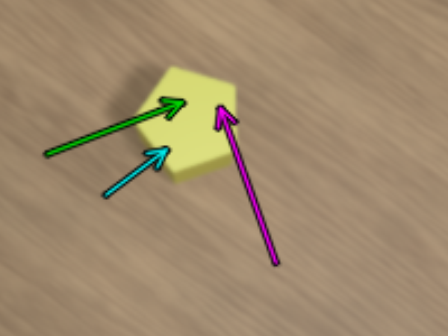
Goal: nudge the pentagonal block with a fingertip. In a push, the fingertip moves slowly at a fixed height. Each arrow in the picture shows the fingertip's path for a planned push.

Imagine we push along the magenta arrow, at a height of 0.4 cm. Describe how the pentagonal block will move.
It slides, and turns counterclockwise by about 55° (seen from above).
